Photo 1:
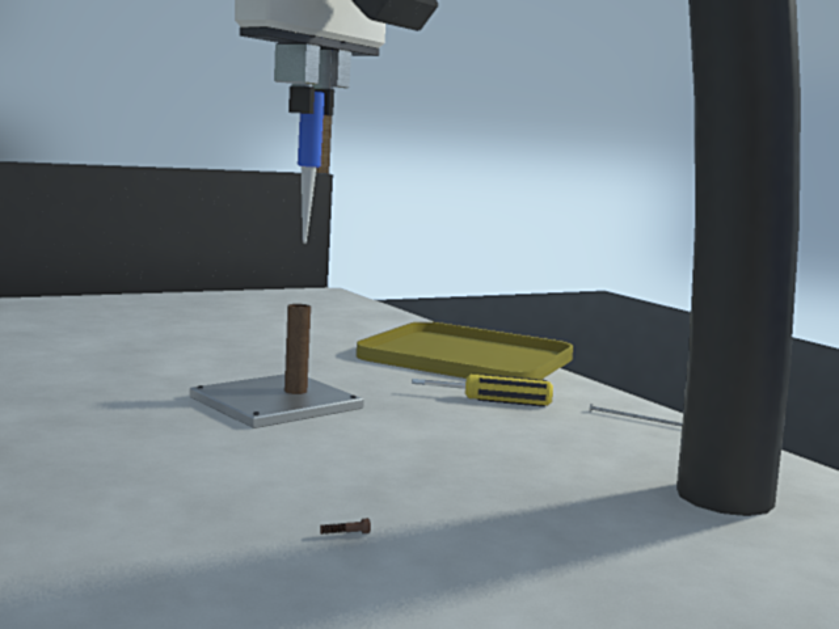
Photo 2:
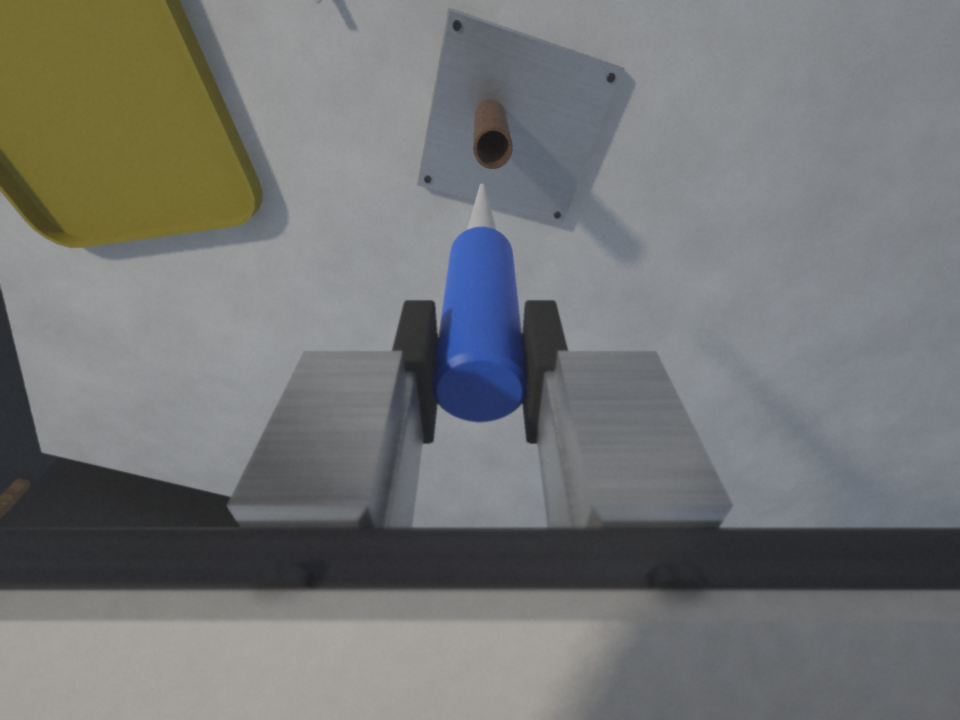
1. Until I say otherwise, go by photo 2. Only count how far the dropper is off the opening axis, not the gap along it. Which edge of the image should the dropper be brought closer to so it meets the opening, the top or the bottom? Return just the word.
top
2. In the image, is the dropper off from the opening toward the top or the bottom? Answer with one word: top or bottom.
bottom
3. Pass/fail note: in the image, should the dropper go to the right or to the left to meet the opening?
To the right
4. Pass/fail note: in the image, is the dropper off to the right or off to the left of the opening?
Off to the left
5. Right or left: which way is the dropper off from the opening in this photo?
It's off to the left.
